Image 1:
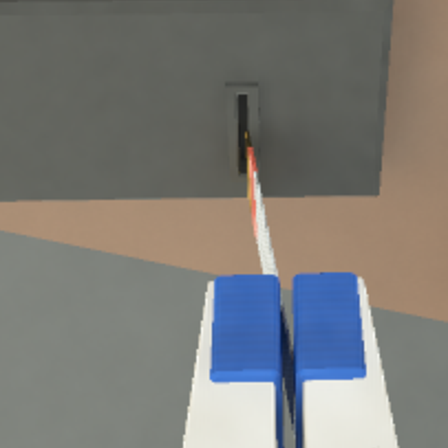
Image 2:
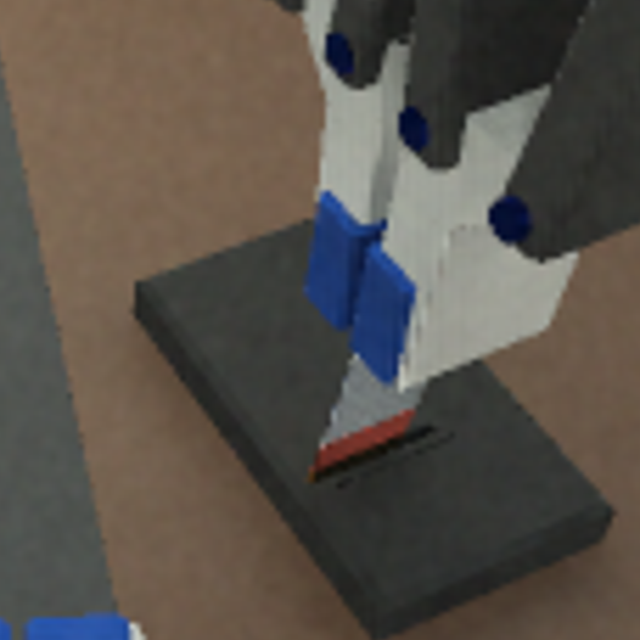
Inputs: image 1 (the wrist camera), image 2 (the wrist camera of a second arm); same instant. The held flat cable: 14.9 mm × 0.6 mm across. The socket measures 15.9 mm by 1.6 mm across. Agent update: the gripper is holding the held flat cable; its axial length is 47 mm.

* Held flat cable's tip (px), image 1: [248, 167]
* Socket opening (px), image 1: [243, 136]
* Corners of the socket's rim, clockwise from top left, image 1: [236, 95], [247, 95], [250, 174], [240, 174]
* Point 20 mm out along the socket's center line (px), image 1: [241, 223]
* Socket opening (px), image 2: [387, 446]
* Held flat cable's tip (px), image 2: [352, 464]
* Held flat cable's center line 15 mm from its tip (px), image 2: [377, 404]
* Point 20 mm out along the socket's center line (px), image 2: [410, 350]
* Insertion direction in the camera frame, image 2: [0.01, 0.62, 0.79]
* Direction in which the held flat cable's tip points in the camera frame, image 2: [-0.05, 0.52, 0.85]
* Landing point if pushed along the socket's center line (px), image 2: [352, 465]
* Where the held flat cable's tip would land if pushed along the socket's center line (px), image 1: [248, 166]

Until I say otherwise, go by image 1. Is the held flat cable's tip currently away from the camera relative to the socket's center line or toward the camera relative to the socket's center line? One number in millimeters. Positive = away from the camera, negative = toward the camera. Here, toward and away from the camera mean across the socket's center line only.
6

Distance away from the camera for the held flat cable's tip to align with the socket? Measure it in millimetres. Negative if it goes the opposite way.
-6

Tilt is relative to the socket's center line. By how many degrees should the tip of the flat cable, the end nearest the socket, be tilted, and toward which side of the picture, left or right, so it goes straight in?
7.6° to the right

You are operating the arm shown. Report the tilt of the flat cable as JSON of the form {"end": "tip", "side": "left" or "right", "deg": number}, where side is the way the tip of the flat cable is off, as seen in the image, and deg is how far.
{"end": "tip", "side": "left", "deg": 7.6}

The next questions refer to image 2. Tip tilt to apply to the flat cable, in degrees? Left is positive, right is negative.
-5.4°

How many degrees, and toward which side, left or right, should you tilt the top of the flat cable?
5.4 degrees, left

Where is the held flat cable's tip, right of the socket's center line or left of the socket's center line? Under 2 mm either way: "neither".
Left

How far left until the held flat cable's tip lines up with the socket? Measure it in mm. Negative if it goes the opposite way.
-4
